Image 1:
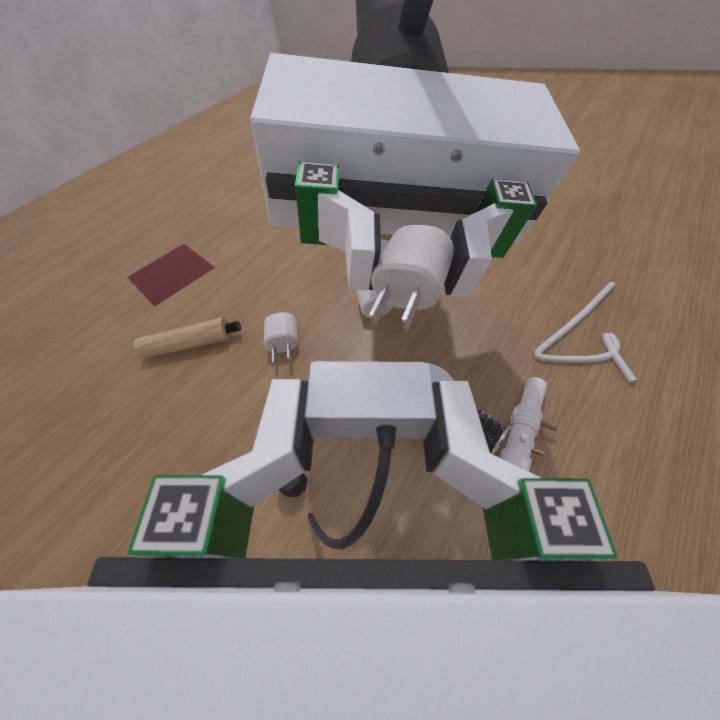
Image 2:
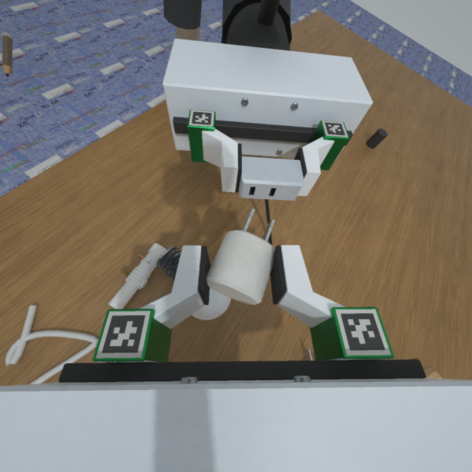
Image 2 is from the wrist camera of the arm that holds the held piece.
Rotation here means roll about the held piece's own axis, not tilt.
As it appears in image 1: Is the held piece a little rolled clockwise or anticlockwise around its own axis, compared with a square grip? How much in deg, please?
anticlockwise, 19 degrees
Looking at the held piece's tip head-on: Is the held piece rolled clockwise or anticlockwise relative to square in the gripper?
anticlockwise
